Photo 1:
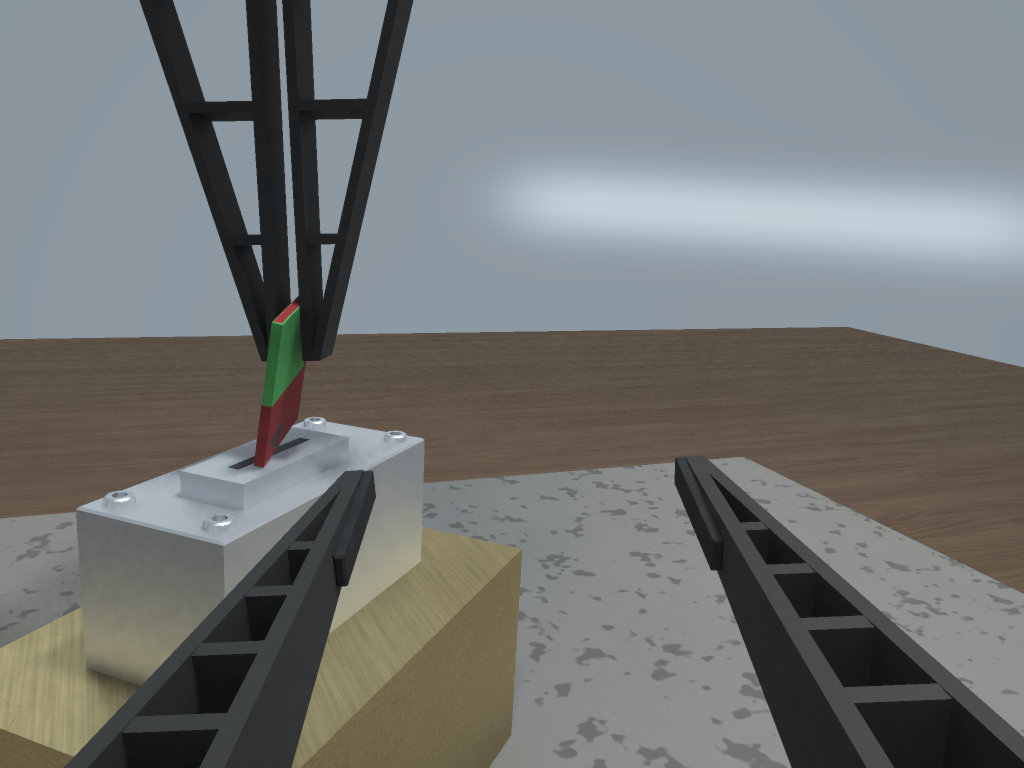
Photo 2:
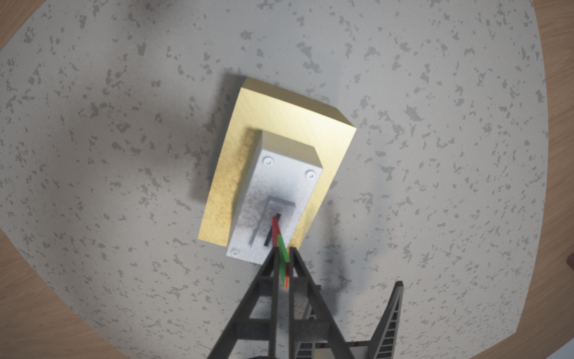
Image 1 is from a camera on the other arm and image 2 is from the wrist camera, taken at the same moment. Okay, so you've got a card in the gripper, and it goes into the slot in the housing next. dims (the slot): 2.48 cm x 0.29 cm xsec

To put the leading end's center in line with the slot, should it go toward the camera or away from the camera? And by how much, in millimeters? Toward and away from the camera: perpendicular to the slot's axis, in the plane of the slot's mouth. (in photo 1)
1 mm toward

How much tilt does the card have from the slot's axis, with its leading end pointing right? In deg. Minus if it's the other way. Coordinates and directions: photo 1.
-7

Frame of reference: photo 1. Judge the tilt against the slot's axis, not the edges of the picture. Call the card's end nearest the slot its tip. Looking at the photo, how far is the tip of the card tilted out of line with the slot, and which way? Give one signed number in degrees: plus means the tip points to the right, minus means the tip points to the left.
-7°

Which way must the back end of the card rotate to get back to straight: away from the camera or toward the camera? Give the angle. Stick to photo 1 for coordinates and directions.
Away from the camera, 13°

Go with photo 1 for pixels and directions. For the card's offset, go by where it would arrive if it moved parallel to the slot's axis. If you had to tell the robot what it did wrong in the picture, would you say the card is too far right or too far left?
I'd say it's too far right.

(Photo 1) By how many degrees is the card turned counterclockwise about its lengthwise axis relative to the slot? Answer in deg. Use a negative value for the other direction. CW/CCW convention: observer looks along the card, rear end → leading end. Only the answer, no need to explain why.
+20

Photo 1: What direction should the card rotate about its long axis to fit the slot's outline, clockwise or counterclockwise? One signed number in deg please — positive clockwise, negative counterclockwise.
+20
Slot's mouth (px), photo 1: (271, 452)
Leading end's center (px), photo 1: (276, 441)
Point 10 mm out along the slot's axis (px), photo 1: (270, 407)
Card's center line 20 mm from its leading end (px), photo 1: (288, 357)
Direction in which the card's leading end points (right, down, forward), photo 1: [-0.23, 0.89, 0.39]
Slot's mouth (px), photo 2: (272, 230)
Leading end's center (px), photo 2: (273, 231)
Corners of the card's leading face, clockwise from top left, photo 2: (271, 216), (275, 215), (275, 244), (272, 245)
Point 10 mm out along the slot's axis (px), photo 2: (272, 241)
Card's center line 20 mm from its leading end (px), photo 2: (281, 258)
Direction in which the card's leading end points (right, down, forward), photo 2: [-0.24, -0.58, 0.78]
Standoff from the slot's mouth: 2 mm
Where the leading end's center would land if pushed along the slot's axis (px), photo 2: (273, 229)
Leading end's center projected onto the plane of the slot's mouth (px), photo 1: (276, 451)
